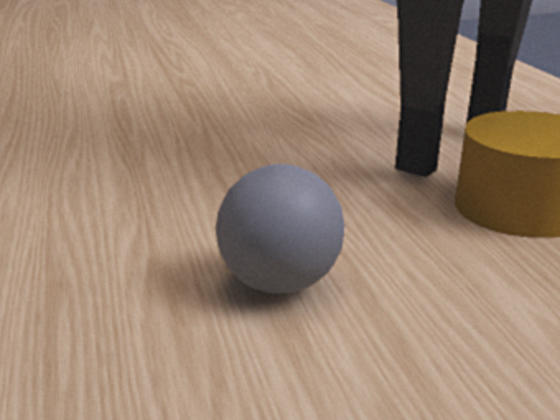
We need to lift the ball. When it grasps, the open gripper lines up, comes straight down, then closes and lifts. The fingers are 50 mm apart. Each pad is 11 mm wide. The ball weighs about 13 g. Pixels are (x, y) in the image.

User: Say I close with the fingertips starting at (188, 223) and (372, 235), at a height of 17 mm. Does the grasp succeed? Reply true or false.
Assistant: true
